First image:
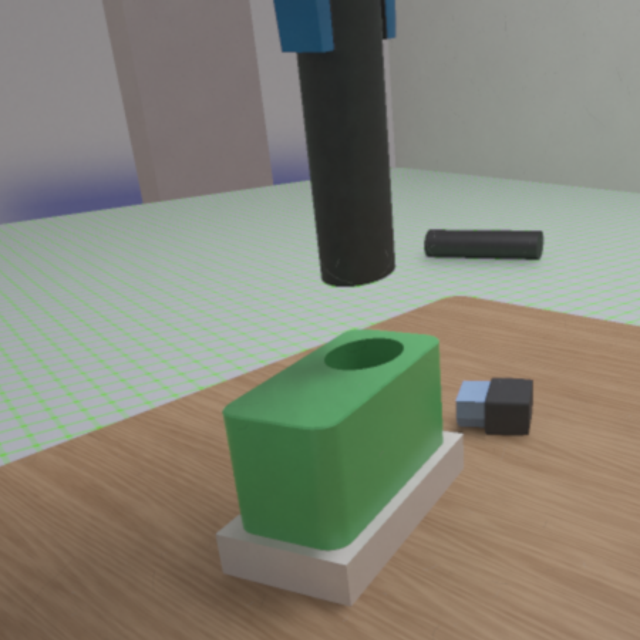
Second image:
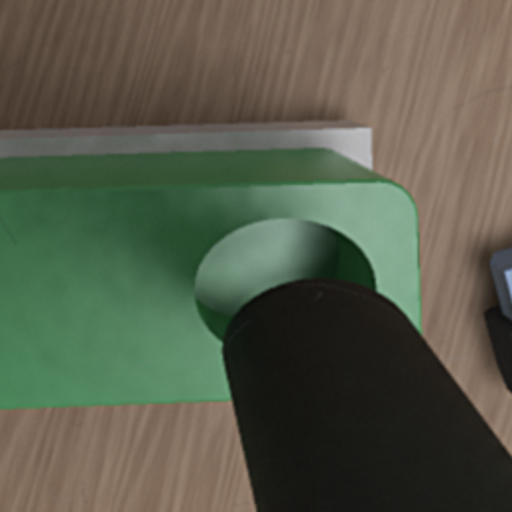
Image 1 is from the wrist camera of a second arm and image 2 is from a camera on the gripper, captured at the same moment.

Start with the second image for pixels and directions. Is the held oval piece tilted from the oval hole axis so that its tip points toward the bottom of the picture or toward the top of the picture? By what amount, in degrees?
up, 3 degrees
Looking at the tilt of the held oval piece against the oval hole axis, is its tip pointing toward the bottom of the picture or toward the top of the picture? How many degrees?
up, 3 degrees
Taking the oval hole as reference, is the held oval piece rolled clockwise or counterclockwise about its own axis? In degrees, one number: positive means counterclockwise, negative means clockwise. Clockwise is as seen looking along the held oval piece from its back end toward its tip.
0
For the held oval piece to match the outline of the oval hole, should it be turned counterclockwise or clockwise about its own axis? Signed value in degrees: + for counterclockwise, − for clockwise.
0
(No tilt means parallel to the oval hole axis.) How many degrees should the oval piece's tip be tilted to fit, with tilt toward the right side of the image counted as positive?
-4°
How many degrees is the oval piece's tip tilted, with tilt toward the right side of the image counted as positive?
4°
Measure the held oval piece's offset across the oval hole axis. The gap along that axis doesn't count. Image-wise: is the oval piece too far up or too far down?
Too far down
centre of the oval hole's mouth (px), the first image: x=364, y=353
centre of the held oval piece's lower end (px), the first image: x=358, y=271
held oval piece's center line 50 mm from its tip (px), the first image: x=344, y=98
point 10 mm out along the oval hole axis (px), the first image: x=362, y=324
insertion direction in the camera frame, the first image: [0.06, 0.90, 0.43]
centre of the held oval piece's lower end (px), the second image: x=320, y=350
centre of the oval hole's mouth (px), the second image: x=285, y=289
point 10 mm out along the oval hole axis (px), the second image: x=299, y=306
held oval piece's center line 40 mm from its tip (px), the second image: x=386, y=491
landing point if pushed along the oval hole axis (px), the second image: x=279, y=297
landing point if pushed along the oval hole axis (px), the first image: x=366, y=354
